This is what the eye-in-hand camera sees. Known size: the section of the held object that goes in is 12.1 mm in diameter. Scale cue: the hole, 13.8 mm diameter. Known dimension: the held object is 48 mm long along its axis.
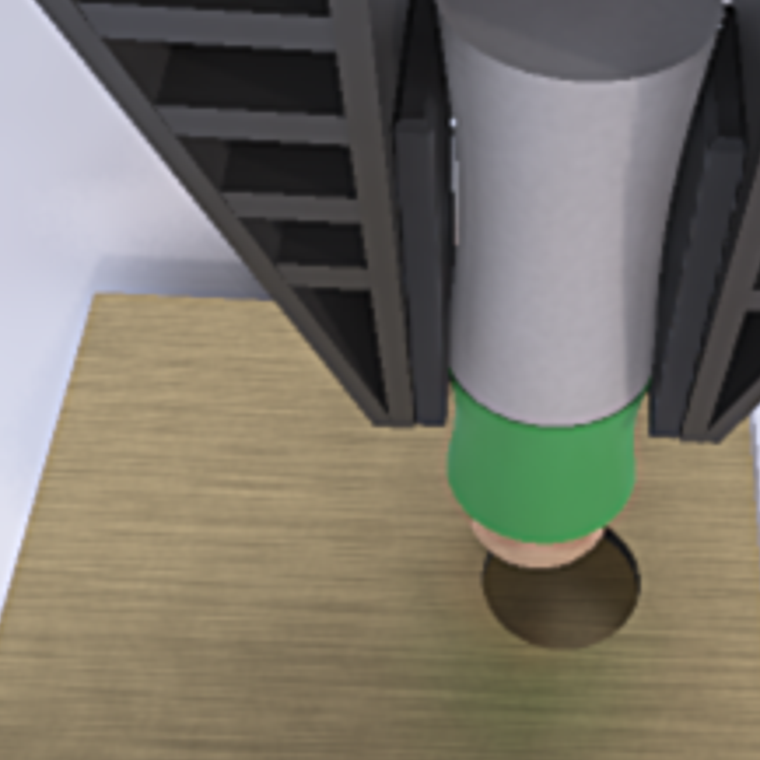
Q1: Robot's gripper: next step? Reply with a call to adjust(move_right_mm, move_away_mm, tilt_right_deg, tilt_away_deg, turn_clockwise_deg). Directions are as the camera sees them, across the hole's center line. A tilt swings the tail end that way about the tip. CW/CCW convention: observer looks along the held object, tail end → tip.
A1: adjust(2.6, -4.8, 0, -1, 0)
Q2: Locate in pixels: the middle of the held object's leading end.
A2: (537, 510)
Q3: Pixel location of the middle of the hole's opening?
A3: (561, 578)
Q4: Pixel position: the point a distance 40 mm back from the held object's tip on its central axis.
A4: (569, 116)
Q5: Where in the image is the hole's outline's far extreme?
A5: (567, 512)
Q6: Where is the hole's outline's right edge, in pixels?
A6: (640, 586)
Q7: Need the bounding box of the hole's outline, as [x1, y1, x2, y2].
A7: [482, 511, 640, 649]
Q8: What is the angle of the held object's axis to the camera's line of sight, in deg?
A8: 35°
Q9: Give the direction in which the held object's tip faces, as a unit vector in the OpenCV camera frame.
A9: [-0.06, 0.52, 0.85]
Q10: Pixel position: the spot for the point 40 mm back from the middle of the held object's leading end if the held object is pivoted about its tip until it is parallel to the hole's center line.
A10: (565, 127)
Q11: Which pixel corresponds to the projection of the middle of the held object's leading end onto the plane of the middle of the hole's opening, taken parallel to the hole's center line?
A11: (536, 529)
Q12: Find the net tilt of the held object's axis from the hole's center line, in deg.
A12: 1°
